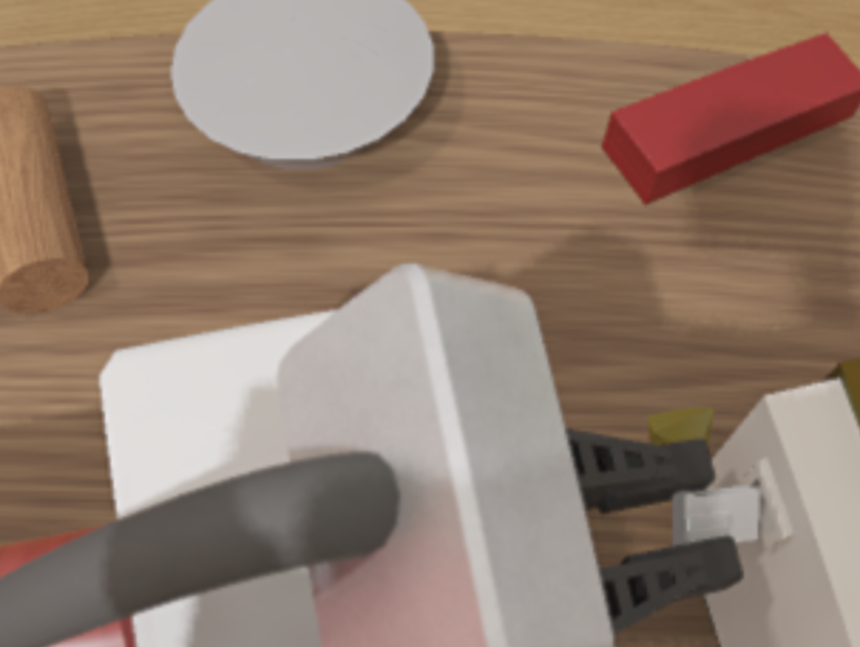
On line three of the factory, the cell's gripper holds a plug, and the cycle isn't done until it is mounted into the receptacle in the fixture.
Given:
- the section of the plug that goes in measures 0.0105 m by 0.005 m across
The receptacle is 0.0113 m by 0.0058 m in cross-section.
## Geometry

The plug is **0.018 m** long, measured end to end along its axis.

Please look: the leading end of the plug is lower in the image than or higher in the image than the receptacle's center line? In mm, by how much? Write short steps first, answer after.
Tip at [753, 512], receptacle at [762, 506]
Gap along the axis ≈ 1.1 mm
Pushed straight in, it lands at [758, 511]
Its miss has a component of 3.3 px toward the bottom of the picture
Scale that way ≈ 4.76 px/mm
Offset = 3.3 / 4.76 = 0.7 mm
Answer: Lower, 0.7 mm

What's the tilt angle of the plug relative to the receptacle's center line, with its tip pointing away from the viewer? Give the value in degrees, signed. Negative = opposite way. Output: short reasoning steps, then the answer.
If it were straight, the plug would be seen about 67° from end-on
It's seen about 59° from end-on
Its back end leans 67 - 59 = 8° toward the viewer, so its tip points away from the viewer
Answer: 8

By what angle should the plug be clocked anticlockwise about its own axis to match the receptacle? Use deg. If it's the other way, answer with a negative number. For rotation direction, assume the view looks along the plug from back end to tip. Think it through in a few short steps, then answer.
Across its tip, its midline runs from [753, 536] to [754, 487]
Matched to the receptacle, that would run from [759, 535] to [747, 489]
So it's rolled about 31° clockwise
Answer: 31

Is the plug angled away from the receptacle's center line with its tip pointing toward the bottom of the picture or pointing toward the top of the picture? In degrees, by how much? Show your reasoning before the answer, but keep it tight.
Tip at [753, 512]
10 mm back along its center line: [713, 517]
If it were straight, that would be at [711, 523]
The difference has a component of 5.8 px toward the top of the picture
At about 4.81 px/mm, that's 5.8 / 4.81 = 1.2 mm
Its back end leans asin(1.2 / 10) = 7° that way, so its tip points toward the bottom of the picture
Answer: Down, 7 degrees

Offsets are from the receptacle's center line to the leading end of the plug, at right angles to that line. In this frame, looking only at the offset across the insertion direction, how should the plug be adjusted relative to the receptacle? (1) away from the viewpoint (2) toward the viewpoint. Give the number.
2

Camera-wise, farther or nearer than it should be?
Farther

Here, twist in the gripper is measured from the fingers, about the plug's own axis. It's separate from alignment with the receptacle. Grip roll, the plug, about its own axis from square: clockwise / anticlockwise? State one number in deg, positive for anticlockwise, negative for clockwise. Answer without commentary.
-29
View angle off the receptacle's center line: 66 degrees
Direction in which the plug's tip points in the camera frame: [0.97, -0.11, 0.21]
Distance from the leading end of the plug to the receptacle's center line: 2.7 mm
